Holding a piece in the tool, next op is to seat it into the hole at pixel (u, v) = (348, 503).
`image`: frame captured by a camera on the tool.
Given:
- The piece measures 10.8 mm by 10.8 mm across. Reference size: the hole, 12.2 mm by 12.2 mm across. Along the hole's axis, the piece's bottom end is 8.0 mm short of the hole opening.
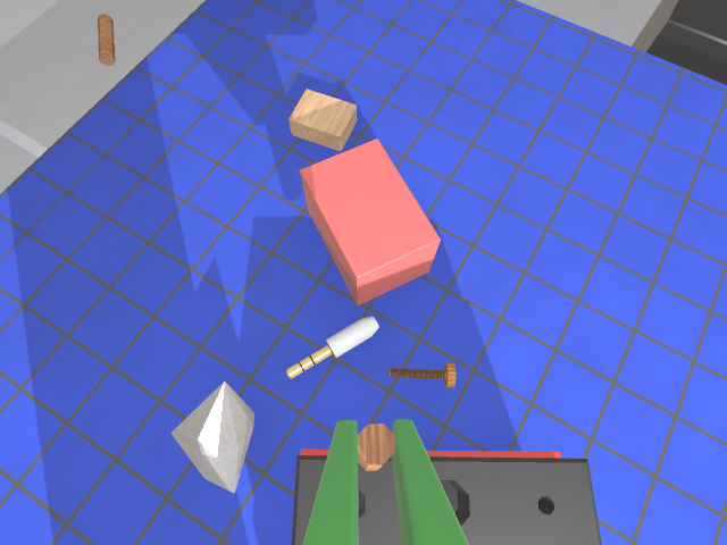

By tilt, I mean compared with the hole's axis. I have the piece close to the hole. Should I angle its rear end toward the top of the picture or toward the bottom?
Bottom
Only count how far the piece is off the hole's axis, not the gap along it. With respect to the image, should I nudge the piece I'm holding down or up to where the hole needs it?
down
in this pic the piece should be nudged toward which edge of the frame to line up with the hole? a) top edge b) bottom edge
b
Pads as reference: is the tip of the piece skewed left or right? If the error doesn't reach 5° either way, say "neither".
neither
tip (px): (371, 454)
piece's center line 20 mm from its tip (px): (373, 450)
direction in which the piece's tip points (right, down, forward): [-0.02, 0.43, 0.90]
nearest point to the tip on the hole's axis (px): (347, 505)
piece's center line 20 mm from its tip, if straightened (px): (372, 455)
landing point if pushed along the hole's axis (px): (370, 454)
